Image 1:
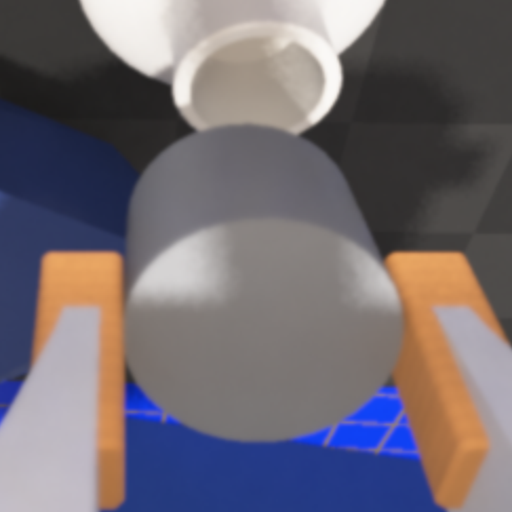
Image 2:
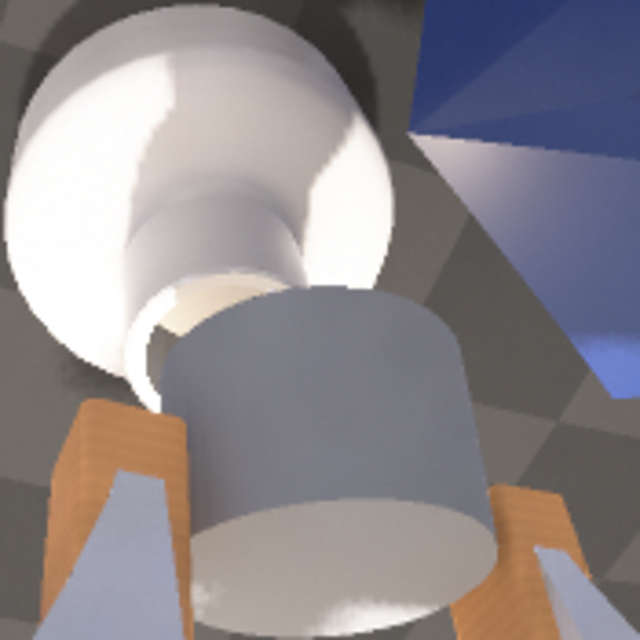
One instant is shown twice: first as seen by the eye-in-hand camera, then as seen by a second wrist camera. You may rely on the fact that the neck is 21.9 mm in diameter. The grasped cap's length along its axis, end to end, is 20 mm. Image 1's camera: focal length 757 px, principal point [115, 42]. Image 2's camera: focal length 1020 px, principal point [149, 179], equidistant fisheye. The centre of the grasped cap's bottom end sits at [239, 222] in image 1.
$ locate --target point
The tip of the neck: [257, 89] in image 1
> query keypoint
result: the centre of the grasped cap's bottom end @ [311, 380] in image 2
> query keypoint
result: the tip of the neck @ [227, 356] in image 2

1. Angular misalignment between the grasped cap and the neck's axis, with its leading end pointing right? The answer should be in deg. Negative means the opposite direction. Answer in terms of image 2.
8

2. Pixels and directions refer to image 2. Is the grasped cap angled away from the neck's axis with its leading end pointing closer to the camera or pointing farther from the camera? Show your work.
Leading end at [311, 380]
10 mm back along its center line: [319, 474]
If it were straight, that would be at [332, 451]
The difference has a component of 23.4 px farther from the camera
At about 8.38 px/mm, that's 23.4 / 8.38 = 2.8 mm
Its back end leans asin(2.8 / 10) = 16° that way, so its leading end points closer to the camera
Final answer: closer

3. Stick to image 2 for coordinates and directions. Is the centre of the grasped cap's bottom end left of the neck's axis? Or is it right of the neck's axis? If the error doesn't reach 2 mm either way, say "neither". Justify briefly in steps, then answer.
Leading end at [311, 380], neck at [227, 356]
Gap along the axis ≈ 14.7 mm
Pushed straight on, it lands at [285, 295]
Its miss has a component of 71.0 px right
Scale that way ≈ 9.5 px/mm
Offset = 71.0 / 9.5 = 7.5 mm
Final answer: right

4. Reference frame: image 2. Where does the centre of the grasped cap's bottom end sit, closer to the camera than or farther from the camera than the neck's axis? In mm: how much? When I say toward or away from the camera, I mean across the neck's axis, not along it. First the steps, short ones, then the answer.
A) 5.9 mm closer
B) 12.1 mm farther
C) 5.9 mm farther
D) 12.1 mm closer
Image 2: leading end at [311, 380], neck at [227, 356]
Image 1: leading end at [239, 222], neck at [257, 89]
Let g be the gap along the axis, d the offset away from image 2's camera, and s the offset to the right in image 2
s ≈ 7.5 mm
In image 2 it looks 3.7 mm out along the axis: 0.6 g + 0.8 d - 0.05 s = 3.7
In image 1 it looks 15.9 mm out along the axis: 0.69 g - 0.69 d + 0.23 s = 15.9
Solving: g = 14.6 mm, d = -5.9 mm
Final answer: A

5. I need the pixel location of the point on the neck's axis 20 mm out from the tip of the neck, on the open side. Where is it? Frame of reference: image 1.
[280, 211]

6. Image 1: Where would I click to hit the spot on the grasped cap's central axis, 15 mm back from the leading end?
[254, 304]

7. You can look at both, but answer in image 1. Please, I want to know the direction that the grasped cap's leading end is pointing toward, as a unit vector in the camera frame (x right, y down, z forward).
[0.05, -0.35, 0.94]

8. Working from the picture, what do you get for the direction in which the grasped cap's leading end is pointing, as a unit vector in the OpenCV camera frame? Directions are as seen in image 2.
[0.02, -0.69, 0.72]

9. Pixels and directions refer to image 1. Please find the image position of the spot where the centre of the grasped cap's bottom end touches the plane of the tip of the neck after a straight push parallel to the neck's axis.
[227, 137]
